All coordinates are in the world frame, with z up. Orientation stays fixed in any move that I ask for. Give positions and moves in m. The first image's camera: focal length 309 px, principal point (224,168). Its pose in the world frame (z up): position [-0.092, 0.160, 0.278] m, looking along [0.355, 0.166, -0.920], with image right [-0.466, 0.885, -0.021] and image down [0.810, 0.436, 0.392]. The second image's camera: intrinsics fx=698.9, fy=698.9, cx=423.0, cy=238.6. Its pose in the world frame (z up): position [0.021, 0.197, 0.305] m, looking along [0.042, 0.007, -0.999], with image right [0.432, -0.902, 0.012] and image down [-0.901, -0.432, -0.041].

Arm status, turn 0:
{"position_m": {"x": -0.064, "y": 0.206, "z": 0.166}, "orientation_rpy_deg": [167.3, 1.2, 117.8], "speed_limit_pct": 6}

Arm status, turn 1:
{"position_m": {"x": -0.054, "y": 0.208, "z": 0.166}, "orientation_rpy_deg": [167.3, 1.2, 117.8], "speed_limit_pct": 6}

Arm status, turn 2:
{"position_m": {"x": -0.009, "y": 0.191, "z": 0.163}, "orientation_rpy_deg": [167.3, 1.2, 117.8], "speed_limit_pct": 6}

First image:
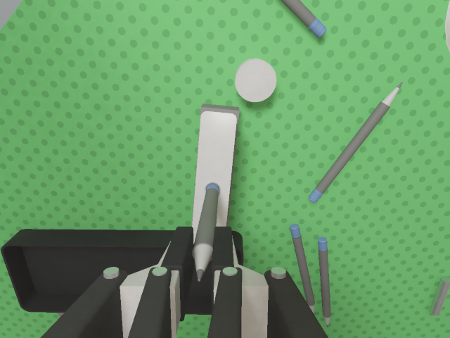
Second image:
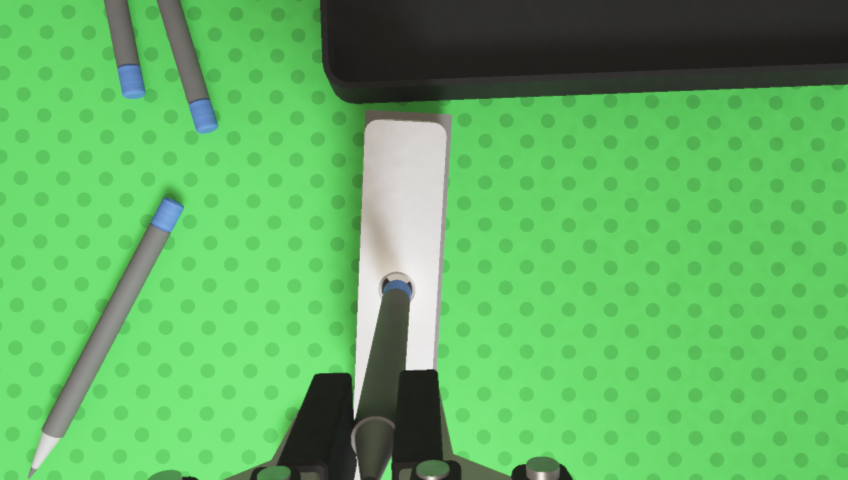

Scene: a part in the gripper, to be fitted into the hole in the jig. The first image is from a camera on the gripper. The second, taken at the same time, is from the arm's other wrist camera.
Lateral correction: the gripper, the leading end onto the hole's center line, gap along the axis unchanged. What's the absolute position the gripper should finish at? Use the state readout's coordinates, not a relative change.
{"x": -0.008, "y": 0.191, "z": 0.163}

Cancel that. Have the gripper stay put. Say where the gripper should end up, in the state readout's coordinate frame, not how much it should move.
{"x": -0.009, "y": 0.191, "z": 0.163}

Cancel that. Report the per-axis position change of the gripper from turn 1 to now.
{"x": 0.045, "y": -0.017, "z": -0.003}
